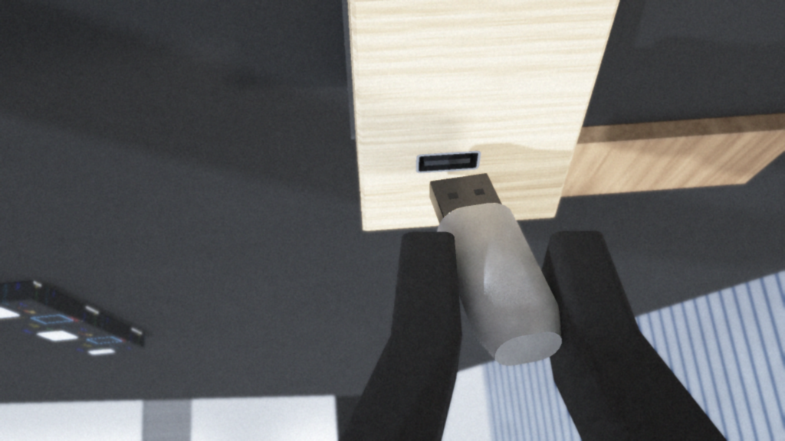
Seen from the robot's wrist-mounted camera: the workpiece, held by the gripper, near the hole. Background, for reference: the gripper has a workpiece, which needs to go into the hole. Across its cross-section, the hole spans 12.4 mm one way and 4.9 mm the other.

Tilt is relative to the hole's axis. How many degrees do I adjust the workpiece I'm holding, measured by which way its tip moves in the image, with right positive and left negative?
8°

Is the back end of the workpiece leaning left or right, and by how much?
Right, 8°

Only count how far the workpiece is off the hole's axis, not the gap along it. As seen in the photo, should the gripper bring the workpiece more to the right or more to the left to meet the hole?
It should bring it more to the left.

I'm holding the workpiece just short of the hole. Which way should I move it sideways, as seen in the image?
Left.

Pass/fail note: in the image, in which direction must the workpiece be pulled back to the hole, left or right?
Left

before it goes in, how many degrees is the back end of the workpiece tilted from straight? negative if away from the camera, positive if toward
+9°
